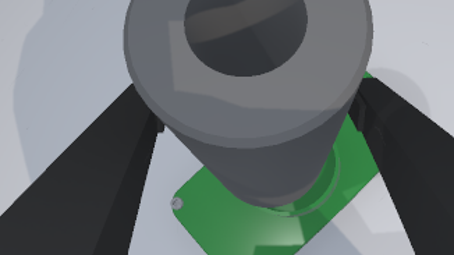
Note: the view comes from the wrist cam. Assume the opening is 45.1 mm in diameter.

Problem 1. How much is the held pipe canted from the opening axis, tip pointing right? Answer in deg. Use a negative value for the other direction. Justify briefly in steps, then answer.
Tip at (269, 153)
50 mm back along its center line: (262, 117)
If it were straight, that would be at (236, 121)
The difference has a component of 26.4 px right
At about 3.73 px/mm, that's 26.4 / 3.73 = 7.1 mm
Its tail end leans asin(7.1 / 50) = 8° that way, so its tip points left
Answer: -8
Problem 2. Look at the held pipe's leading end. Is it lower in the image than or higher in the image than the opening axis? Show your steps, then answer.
Tip at (269, 153), opening at (285, 162)
Gap along the axis ≈ 44.9 mm
Pushed straight in, it lands at (286, 170)
Its miss has a component of 7.9 px down in the image
Scale that way ≈ 2.16 px/mm
Offset = 7.9 / 2.16 = 3.7 mm
Answer: lower
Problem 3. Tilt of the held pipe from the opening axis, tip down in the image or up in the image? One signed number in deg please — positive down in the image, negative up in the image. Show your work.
Tip at (269, 153)
50 mm back along its center line: (262, 117)
If it were straight, that would be at (236, 121)
The difference has a component of 2.4 px up in the image
At about 3.68 px/mm, that's 2.4 / 3.68 = 0.7 mm
Its tail end leans asin(0.7 / 50) = 1° that way, so its tip points down in the image
Answer: 1
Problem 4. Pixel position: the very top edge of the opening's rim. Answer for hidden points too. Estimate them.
(284, 115)
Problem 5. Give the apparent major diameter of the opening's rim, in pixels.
99 px
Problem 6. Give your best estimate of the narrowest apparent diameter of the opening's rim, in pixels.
95 px
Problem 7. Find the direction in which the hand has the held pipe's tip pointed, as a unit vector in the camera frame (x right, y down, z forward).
[0.11, 0.41, 0.91]
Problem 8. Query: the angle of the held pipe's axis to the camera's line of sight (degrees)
11°
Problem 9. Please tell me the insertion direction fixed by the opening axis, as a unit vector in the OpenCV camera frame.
[0.25, 0.39, 0.89]
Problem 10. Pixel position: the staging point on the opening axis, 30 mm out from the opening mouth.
(275, 151)
